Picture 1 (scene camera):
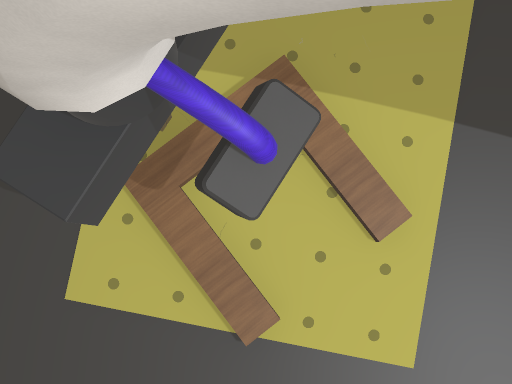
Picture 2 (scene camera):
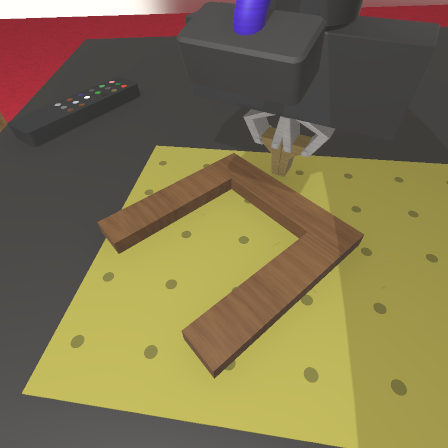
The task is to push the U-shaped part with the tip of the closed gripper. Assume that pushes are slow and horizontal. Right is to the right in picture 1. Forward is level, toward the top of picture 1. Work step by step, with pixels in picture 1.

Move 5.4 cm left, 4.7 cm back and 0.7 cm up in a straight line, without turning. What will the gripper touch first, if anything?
Path of the gripper's tip: (156, 117) to (71, 185)
Height above the table: 0.6 cm to 1.3 cm
Nothing is in the way.
Answer: Nothing
